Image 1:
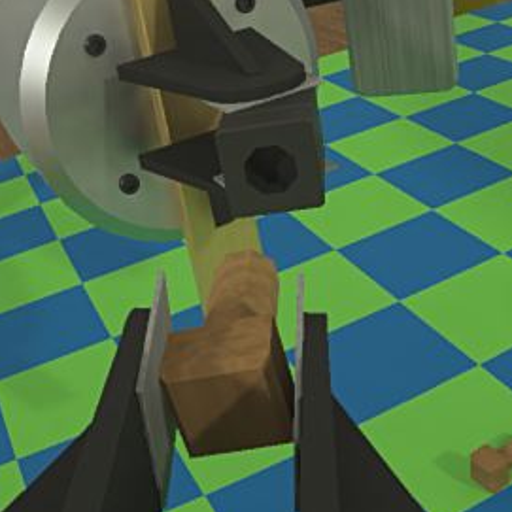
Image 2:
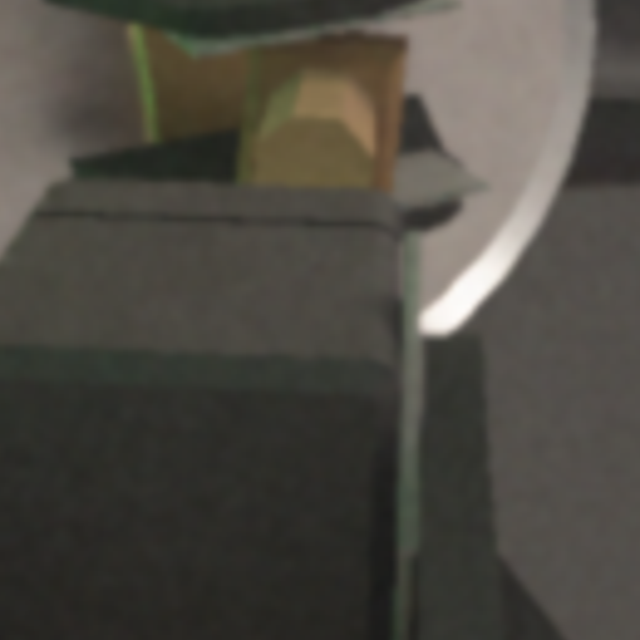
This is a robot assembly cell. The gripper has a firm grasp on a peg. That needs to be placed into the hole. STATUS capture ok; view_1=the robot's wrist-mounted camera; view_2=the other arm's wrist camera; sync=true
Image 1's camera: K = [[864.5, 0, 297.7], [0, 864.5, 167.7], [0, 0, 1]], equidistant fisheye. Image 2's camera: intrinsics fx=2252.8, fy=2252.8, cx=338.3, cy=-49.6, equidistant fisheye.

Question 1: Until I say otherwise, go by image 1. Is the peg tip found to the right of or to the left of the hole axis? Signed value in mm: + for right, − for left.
-1.1
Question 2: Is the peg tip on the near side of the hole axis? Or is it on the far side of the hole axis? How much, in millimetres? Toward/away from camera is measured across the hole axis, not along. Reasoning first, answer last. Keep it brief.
Image 1: tip at (247, 277), hole at (270, 170)
Image 2: tip at (312, 174), hole at (218, 354)
Let g be the gap along the axis, d the offset away from image 1's camera, and s the offset to the right in image 1
s ≈ -1.1 mm
In image 1 it looks 13.7 mm out along the axis: 0.39 g + 0.92 d + 0.01 s = 13.7
In image 2 it looks 12.9 mm out along the axis: 0.3 g - 0.49 d + 0.82 s = 12.9
Solving: g = 41.6 mm, d = -2.7 mm
=> Near side, 2.7 mm
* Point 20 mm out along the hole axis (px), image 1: (263, 221)
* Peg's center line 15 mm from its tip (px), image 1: (237, 344)
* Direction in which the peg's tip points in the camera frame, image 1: [0.02, -0.38, 0.92]
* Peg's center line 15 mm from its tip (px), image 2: (319, 129)
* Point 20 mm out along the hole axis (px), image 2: (245, 250)
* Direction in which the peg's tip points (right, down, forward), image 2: [-0.02, 0.11, -0.99]
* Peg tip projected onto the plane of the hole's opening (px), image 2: (280, 361)
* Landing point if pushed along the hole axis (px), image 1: (266, 154)
